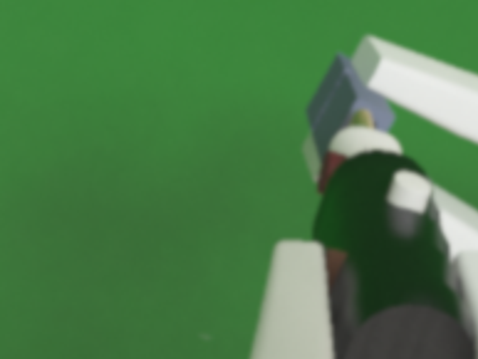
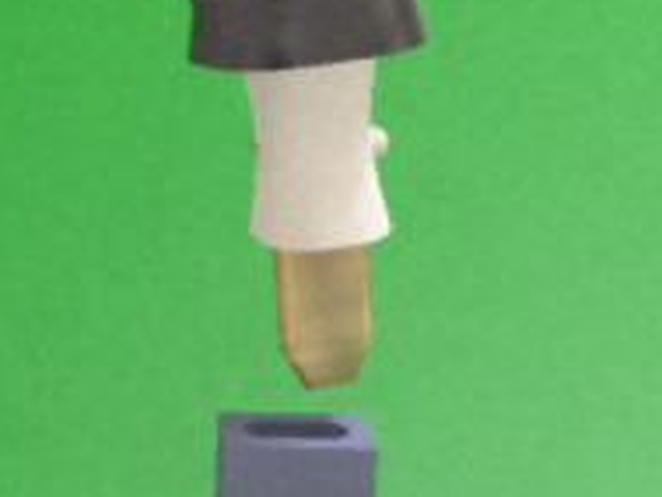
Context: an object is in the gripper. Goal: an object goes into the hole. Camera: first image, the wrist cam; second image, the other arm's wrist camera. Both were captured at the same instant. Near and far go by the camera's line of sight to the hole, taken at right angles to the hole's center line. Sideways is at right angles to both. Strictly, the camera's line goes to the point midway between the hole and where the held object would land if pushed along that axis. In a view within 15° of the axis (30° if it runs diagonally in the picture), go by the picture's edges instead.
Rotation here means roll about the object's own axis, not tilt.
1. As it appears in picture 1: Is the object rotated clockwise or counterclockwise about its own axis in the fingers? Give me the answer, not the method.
Clockwise
